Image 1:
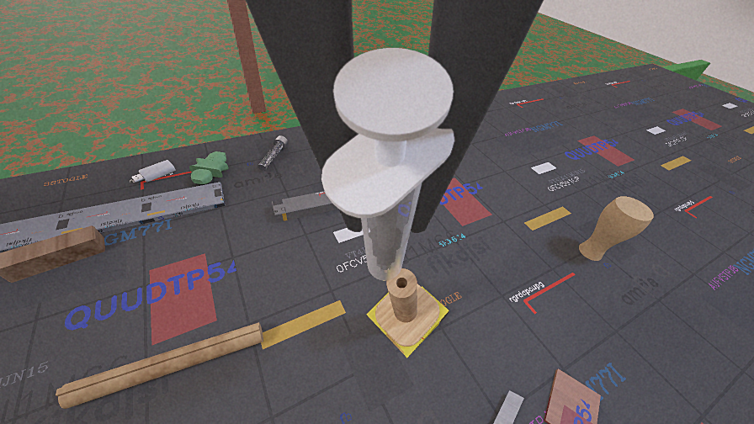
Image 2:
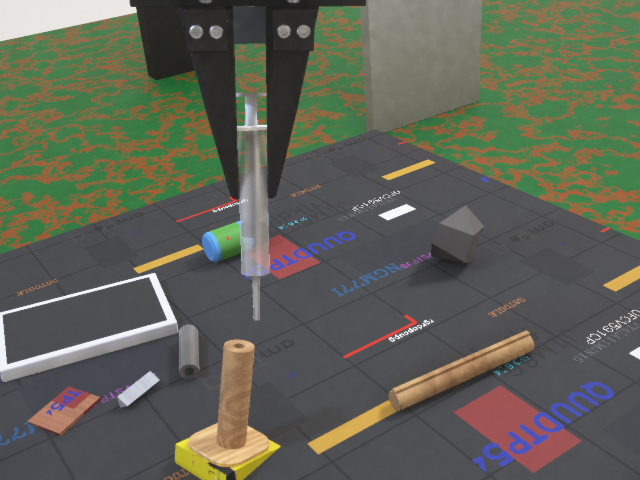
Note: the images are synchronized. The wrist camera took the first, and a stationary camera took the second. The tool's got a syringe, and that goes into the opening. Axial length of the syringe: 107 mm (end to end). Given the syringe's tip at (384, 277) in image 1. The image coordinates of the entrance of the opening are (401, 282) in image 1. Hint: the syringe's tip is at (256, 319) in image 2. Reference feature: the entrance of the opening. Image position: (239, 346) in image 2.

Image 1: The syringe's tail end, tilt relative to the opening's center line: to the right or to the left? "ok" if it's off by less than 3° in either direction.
right

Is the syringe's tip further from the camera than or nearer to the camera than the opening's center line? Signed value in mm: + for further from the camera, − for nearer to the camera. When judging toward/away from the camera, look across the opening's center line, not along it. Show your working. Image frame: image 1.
Image 1: leading end at (384, 277), opening at (401, 282)
Image 2: leading end at (256, 319), opening at (239, 346)
Let g be the gap along the axis, d the offset away from image 1's camera, and s the offset to the right in image 1
s ≈ -7.7 mm
In image 1 it looks 3.2 mm out along the axis: 0.33 g + 0.94 d + 0.07 s = 3.2
In image 2 it looks 13.1 mm out along the axis: 0.91 g - 0.4 d - 0.09 s = 13.1
Solving: g = 13.3 mm, d = -0.7 mm
Answer: -0.7

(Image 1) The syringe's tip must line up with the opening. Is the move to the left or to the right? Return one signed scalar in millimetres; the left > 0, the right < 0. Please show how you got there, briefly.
Leading end at (384, 277), opening at (401, 282)
Gap along the axis ≈ 13.3 mm
Pushed straight in, it lands at (386, 287)
Its miss has a component of 15.7 px to the left
Scale that way ≈ 2.04 px/mm
Offset = 15.7 / 2.04 = 7.7 mm
Answer: -7.7

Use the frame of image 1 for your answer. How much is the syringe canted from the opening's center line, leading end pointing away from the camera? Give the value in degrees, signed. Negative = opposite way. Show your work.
If it were straight, the syringe would be seen about 21° from end-on
It's seen about 14° from end-on
Its tail end leans 21 - 14 = 7° nearer to the camera, so its leading end points further from the camera
Answer: 7
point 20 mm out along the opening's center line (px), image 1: (399, 267)
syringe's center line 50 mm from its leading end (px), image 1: (385, 238)
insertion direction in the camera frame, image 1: [0.11, 0.53, 0.84]
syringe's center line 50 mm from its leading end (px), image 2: (254, 217)
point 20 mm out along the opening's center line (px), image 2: (242, 307)
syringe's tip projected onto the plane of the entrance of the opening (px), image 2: (254, 345)
